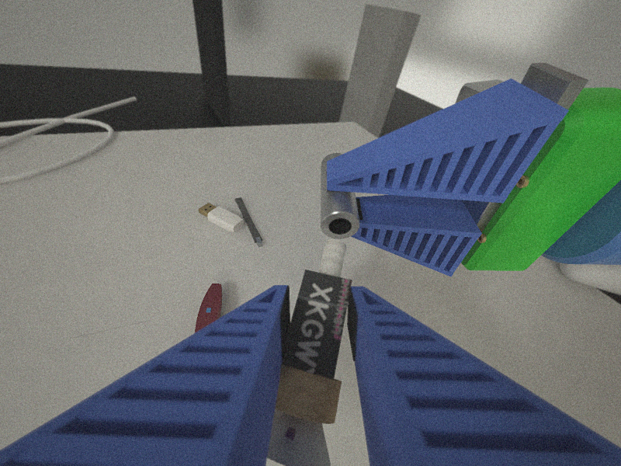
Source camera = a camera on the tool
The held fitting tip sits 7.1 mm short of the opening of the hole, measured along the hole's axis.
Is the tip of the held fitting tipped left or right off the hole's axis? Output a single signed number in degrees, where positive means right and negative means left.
15
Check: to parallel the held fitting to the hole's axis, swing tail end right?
Yes
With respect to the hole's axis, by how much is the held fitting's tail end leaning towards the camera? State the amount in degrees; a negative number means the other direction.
-14
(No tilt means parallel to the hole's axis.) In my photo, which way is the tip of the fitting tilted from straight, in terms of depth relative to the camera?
Toward the camera
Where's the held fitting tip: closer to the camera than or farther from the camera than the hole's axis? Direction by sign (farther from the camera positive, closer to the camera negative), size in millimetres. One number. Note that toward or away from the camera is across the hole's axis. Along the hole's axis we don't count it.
3.5
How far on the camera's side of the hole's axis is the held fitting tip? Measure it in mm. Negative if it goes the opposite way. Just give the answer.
-3.5
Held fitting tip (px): (336, 244)
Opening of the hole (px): (340, 226)
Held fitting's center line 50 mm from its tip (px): (306, 373)
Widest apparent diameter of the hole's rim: 23 px
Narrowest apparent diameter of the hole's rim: 16 px
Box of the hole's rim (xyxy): [328, 218, 351, 234]
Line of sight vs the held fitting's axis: 64°
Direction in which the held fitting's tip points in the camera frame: [0.25, -0.86, 0.45]
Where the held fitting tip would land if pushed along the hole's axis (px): (335, 232)
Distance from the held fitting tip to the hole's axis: 4.1 mm
